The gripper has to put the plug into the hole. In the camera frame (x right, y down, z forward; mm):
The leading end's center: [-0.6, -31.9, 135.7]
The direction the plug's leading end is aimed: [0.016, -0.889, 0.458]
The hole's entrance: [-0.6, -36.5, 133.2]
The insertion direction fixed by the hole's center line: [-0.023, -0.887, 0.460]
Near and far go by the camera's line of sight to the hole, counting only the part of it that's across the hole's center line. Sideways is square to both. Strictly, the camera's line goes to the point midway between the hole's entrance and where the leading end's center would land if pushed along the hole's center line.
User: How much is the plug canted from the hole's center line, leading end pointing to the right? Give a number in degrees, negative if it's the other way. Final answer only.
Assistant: 2
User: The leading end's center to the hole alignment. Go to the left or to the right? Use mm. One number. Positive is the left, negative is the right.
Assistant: -0.1
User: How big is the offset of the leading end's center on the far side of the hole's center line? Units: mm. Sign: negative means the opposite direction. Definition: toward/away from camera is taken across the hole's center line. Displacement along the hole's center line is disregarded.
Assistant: 4.3
